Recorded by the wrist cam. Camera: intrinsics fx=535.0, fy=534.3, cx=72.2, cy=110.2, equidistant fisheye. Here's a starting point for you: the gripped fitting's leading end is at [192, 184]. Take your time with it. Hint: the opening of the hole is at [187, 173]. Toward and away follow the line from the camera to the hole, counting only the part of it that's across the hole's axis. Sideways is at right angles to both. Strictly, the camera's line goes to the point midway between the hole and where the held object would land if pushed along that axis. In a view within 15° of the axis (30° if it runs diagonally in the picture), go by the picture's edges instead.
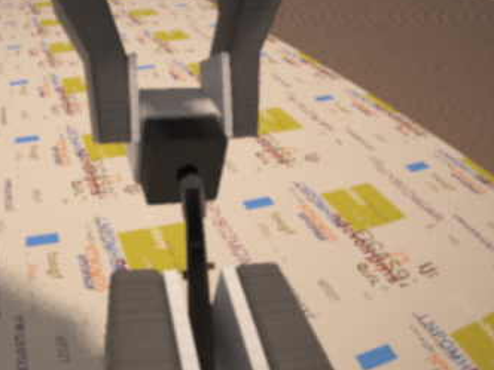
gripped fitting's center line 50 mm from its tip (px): [201, 342]
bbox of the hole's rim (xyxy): [175, 163, 198, 182]
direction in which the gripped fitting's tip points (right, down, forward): [0.16, -0.35, 0.92]
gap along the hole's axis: 10.2 mm
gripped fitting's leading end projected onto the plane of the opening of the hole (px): [181, 159]
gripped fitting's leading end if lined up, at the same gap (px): [197, 199]
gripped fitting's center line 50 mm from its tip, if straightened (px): [265, 369]

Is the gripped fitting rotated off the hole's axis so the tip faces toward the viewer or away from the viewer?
away

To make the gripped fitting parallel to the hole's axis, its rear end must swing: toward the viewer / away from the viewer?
away

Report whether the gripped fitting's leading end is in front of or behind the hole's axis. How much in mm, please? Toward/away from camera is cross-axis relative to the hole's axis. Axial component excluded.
in front, 4.9 mm

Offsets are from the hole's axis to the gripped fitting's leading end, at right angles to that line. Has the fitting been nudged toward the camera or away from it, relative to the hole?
Toward it

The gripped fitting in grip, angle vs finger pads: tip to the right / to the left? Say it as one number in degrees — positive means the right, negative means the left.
10

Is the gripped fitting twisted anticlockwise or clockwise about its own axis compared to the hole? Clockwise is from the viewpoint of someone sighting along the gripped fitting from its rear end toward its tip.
anticlockwise

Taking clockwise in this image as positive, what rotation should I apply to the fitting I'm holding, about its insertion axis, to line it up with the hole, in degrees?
+12°
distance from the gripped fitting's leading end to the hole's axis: 4.9 mm
